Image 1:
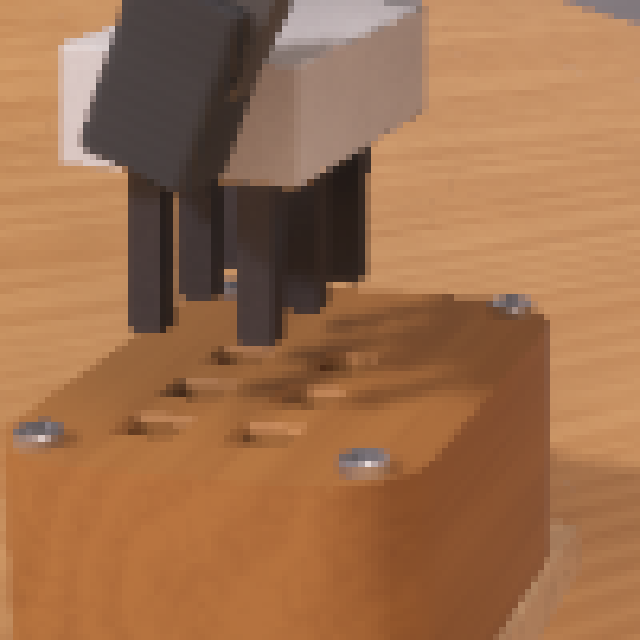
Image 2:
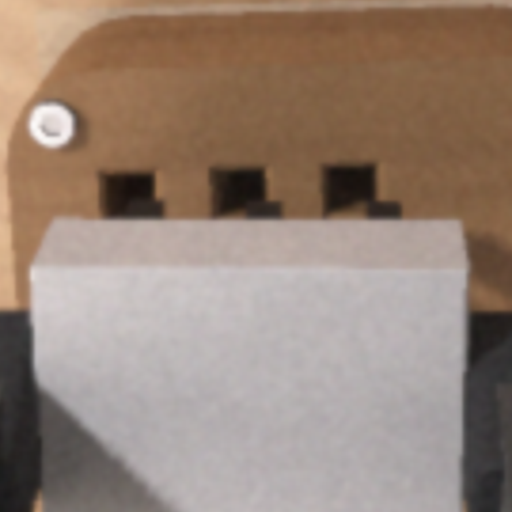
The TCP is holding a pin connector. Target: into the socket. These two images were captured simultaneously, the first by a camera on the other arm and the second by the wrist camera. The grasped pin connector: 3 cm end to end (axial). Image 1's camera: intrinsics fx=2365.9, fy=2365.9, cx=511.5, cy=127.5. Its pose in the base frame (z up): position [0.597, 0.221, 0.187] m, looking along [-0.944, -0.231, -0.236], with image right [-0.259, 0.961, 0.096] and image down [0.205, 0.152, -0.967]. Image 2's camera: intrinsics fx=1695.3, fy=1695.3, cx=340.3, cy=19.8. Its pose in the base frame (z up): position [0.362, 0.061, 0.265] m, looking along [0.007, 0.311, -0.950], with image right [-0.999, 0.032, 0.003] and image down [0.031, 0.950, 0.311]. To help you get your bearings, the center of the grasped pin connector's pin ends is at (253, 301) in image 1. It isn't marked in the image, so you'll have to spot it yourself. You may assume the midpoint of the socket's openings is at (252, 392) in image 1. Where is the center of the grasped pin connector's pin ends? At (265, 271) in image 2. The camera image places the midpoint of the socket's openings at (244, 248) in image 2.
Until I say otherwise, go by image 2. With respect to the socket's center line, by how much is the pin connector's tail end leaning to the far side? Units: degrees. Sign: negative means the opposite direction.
2

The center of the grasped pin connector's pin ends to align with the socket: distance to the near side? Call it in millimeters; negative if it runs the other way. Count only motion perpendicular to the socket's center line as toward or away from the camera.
-1.1

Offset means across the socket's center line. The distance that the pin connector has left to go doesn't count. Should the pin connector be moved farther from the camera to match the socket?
Yes

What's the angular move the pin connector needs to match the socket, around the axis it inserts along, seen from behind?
2 degrees counterclockwise

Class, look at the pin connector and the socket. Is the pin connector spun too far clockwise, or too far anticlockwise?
clockwise
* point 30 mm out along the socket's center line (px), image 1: (243, 114)
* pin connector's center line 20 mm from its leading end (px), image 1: (253, 117)
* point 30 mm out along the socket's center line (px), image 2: (225, 359)
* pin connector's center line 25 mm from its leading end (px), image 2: (253, 379)
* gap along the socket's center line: 9.1 mm
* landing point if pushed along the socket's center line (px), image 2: (269, 242)
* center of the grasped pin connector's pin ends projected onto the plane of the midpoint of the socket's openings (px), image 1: (256, 384)

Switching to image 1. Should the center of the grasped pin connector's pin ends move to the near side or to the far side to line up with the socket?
near side

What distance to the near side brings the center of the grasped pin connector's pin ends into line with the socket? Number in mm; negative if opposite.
2.8
